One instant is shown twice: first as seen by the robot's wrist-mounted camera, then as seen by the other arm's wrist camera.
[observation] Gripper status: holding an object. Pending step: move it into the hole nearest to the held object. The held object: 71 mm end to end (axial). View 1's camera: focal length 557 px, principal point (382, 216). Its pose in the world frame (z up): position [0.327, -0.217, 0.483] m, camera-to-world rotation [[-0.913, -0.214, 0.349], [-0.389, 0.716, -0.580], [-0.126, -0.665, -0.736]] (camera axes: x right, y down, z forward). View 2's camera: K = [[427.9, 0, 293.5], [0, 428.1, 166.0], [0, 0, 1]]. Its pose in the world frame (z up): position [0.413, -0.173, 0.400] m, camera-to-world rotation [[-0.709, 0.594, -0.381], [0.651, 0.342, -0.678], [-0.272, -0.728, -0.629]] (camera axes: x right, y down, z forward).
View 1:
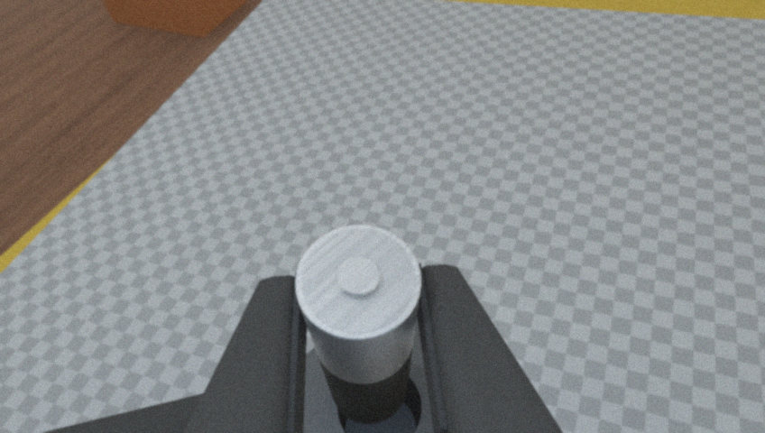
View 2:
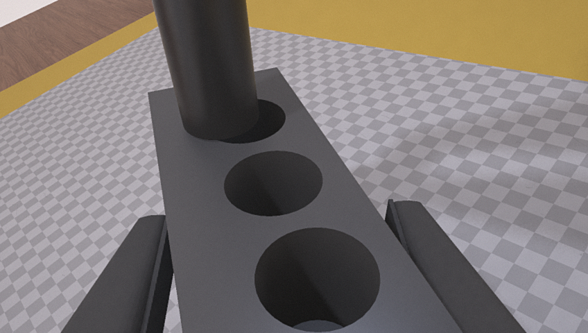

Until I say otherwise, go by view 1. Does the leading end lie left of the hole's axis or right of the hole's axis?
Left
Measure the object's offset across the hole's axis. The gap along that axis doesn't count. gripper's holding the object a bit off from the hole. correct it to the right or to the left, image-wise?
to the right
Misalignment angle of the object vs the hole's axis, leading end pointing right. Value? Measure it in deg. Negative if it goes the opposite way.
0
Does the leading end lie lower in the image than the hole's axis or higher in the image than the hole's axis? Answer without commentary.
Higher
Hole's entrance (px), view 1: (379, 406)
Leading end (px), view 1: (369, 384)
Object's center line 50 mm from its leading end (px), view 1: (362, 320)
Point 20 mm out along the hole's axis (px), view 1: (378, 388)
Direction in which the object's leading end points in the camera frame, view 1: [0.01, 0.51, 0.86]
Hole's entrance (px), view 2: (244, 119)
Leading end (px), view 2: (221, 119)
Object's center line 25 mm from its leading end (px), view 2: (205, 31)
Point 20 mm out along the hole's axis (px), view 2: (235, 51)
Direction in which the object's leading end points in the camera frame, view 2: [0.05, 0.77, 0.63]
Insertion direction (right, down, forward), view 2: [0.05, 0.77, 0.63]
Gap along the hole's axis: 0.0006 m
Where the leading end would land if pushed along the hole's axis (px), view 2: (221, 120)
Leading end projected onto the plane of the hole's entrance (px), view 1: (369, 384)
